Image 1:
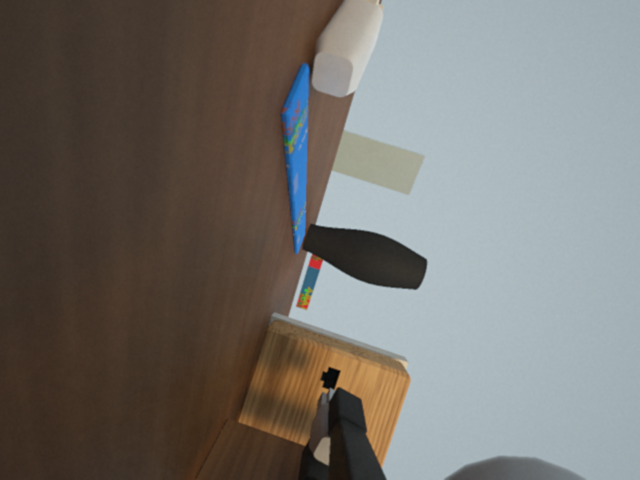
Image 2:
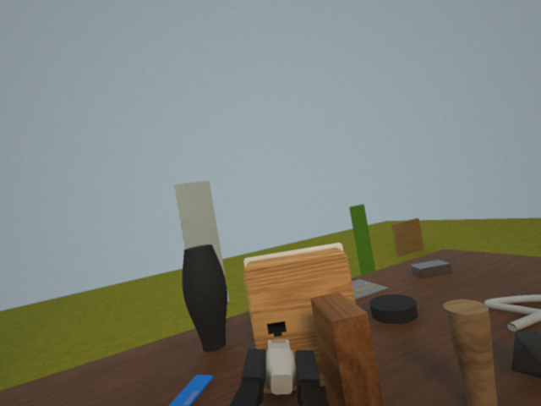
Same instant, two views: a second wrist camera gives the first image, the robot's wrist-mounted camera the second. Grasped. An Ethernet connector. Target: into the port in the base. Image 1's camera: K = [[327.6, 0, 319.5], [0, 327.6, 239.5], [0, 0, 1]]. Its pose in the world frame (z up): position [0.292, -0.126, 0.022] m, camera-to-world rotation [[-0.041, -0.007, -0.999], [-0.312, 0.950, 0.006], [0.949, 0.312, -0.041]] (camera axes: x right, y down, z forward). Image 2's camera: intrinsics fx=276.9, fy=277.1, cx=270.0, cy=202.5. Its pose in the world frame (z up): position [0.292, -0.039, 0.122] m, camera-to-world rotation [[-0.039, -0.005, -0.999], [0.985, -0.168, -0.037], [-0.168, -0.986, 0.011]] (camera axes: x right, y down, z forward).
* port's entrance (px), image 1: (331, 378)
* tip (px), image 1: (330, 401)
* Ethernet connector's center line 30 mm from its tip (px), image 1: (328, 443)
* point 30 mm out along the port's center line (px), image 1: (331, 406)
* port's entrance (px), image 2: (276, 327)
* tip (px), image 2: (278, 345)
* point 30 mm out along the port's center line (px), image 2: (275, 352)
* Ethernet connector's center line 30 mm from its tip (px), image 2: (281, 378)
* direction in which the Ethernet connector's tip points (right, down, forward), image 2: [-0.02, 0.02, 1.00]
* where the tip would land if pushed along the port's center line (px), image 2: (278, 327)
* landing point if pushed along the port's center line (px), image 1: (330, 381)

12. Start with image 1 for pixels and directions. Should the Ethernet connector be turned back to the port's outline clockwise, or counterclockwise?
counterclockwise

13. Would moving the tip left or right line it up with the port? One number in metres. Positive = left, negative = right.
-0.0004

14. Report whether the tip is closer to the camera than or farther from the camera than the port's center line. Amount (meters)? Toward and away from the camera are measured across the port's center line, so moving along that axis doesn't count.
farther, 0.0011 m

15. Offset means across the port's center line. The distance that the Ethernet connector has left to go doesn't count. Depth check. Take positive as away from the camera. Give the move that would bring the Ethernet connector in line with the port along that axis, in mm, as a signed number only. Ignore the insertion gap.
-1.1

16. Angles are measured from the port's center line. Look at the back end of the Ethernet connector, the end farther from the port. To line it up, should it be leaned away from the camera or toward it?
Toward it

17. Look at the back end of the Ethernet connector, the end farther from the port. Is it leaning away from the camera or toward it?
Away

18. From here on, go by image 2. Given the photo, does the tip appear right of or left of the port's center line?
right
